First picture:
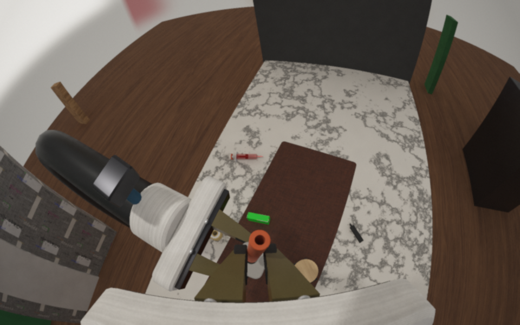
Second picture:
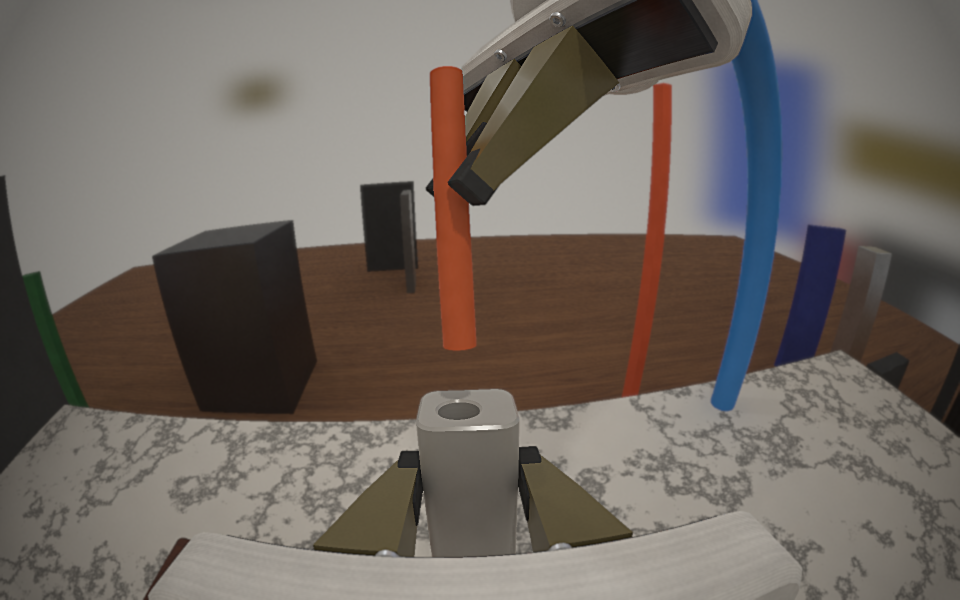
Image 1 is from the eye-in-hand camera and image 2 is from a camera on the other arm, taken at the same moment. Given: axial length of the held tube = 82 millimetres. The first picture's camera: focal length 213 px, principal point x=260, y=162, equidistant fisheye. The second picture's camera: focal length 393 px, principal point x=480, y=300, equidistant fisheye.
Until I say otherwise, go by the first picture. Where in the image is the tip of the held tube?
x=252, y=256
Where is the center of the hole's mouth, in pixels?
x=251, y=257
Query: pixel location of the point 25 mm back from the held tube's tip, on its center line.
x=253, y=253
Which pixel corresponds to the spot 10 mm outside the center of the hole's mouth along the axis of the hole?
x=251, y=256
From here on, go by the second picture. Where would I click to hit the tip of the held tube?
x=459, y=345
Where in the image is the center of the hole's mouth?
x=458, y=408
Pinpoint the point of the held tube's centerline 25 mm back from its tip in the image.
x=454, y=260
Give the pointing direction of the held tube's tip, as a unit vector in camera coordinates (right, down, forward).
[0.05, 0.99, 0.15]
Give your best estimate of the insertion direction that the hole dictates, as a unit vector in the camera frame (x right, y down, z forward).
[0.02, 0.98, 0.18]
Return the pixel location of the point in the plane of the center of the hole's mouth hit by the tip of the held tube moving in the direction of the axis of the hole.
x=462, y=407
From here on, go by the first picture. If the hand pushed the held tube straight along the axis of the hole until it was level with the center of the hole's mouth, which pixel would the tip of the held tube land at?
x=251, y=258
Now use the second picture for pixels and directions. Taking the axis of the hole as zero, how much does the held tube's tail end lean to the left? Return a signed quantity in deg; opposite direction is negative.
+1
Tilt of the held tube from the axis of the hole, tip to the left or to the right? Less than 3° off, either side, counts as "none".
none
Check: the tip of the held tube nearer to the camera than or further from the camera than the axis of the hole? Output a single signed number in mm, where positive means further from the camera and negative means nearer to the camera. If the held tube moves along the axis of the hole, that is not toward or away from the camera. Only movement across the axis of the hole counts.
+1
